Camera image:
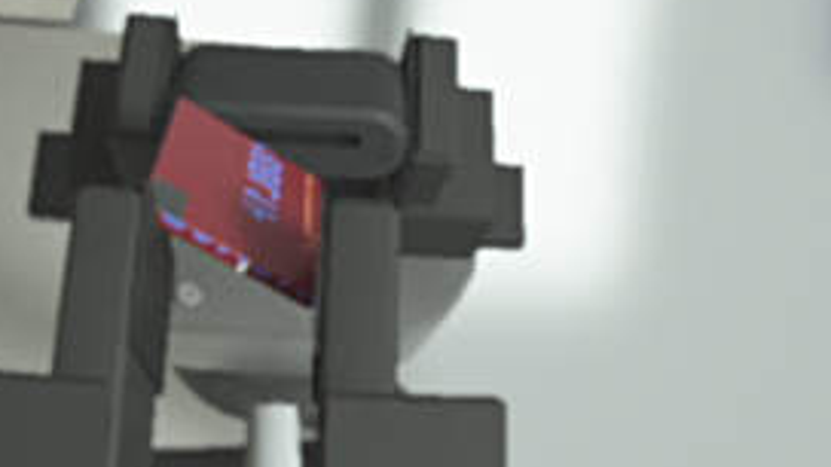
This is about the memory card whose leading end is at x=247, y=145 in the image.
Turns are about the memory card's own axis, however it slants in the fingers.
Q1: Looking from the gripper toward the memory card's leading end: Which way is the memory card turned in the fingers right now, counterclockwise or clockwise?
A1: clockwise
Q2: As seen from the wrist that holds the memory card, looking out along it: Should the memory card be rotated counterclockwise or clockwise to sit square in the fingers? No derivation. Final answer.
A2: counterclockwise
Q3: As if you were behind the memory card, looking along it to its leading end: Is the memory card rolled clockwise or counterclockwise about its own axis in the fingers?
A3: clockwise
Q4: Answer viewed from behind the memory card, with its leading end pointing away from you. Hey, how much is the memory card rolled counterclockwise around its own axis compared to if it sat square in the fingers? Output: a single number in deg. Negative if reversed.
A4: -31
